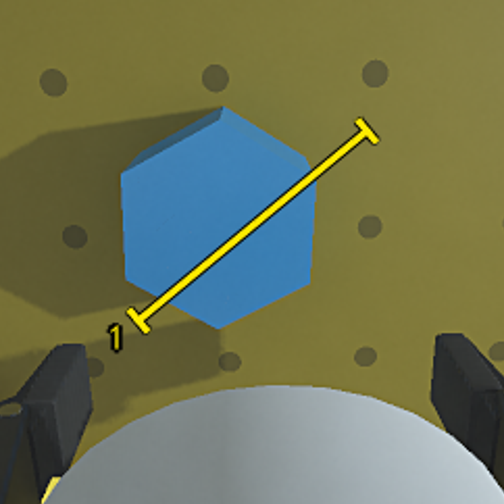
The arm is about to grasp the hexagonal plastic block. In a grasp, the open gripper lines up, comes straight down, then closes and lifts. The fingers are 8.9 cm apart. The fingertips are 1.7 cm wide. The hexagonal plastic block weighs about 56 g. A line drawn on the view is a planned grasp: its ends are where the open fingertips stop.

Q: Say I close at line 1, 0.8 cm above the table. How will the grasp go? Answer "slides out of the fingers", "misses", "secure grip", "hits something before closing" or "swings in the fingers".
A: secure grip
